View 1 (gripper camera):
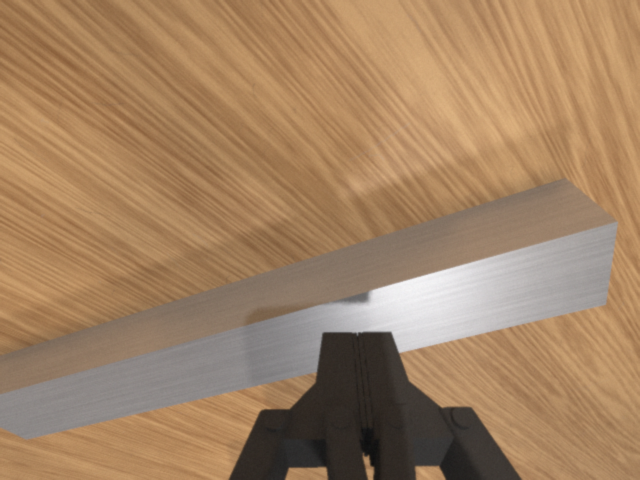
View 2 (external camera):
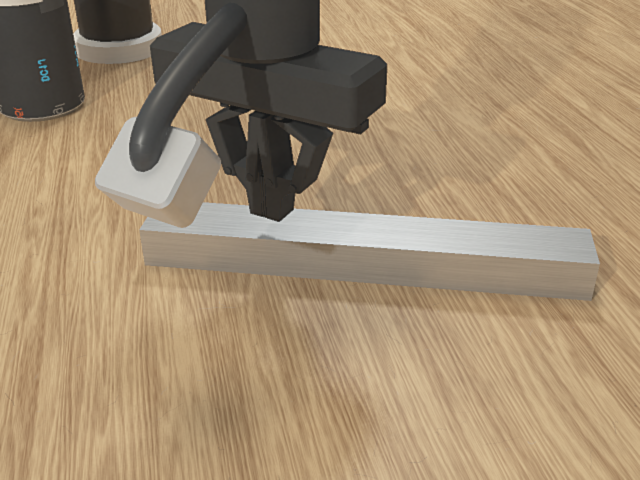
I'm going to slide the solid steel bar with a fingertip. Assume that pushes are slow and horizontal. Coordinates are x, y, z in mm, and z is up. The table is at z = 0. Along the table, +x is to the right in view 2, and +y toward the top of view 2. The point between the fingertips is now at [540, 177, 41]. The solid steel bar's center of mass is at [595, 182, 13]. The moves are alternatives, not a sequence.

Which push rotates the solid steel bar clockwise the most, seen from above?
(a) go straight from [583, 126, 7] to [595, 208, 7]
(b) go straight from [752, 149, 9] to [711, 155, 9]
(a)

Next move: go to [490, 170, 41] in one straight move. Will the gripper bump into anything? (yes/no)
no

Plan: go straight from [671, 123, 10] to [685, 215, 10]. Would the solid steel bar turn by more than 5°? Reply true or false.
true
